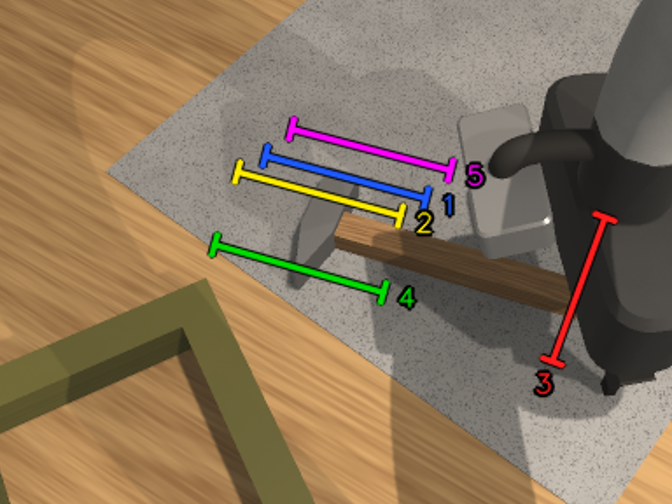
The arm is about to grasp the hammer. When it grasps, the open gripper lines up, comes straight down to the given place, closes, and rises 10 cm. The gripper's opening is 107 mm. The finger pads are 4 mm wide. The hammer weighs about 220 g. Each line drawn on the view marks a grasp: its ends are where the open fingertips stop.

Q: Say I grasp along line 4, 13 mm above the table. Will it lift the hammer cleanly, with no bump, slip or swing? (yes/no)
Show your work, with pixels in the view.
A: Open fingertips: (214, 244) and (383, 292)
Way in: clear.
The fingers overlap it by 8 mm from their tips.
Width at the pads: 5 mm
Once gripped, the pads press on it about 15° from head-on.
Weight: about 220 g
Center of mass: (340, 224), 40 mm horizontally from the middle of where it's gripped
The pads can hold that.
Answer: yes
